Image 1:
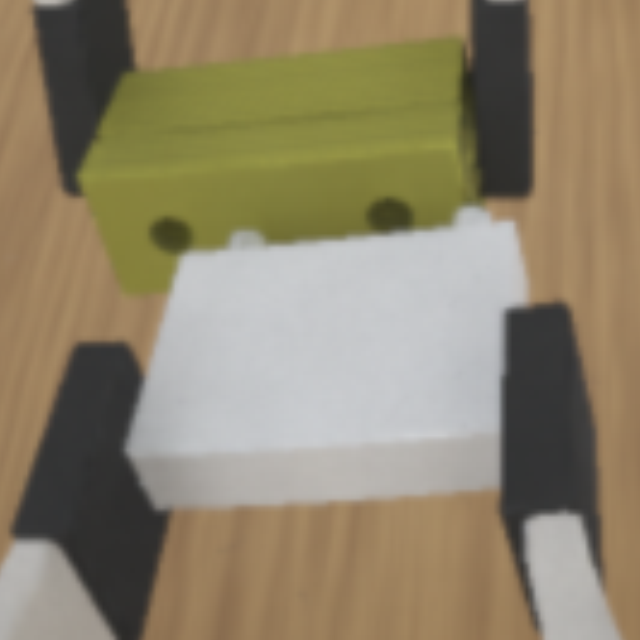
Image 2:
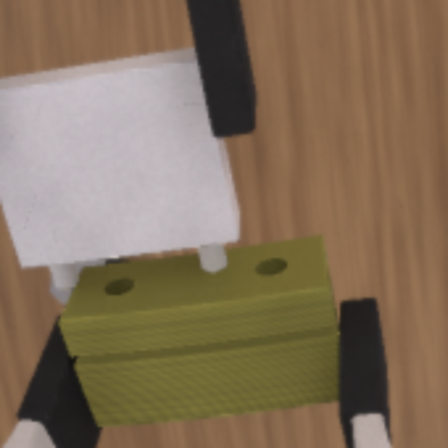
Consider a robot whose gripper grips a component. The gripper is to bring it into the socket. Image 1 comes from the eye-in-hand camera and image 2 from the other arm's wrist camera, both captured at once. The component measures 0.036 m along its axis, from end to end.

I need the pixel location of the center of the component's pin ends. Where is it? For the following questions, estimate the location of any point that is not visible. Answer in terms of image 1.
(359, 231)
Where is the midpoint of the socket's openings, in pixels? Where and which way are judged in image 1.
(279, 227)
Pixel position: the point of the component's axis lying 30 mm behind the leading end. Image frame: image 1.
(329, 431)
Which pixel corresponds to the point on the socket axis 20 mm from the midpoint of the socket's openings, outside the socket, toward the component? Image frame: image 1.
(251, 351)
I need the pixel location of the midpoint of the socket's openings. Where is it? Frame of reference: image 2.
(194, 277)
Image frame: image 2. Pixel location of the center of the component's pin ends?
(140, 277)
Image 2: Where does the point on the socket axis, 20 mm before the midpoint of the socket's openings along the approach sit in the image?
(165, 165)
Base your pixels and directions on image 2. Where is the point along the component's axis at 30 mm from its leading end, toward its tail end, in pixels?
(95, 105)
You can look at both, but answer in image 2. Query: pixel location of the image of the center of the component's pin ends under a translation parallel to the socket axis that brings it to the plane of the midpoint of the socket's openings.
(141, 281)
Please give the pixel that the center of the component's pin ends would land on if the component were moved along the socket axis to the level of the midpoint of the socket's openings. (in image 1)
(359, 226)
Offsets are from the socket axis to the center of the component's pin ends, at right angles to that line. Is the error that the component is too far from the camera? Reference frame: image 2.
Yes
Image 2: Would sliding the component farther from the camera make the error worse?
Yes
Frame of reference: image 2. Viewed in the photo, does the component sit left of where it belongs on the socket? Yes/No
Yes
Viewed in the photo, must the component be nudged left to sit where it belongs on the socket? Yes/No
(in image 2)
No
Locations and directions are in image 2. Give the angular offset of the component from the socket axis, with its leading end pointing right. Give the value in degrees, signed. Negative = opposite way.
0
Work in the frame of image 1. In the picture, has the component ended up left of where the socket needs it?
No
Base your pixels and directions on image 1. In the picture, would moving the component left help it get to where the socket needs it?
Yes
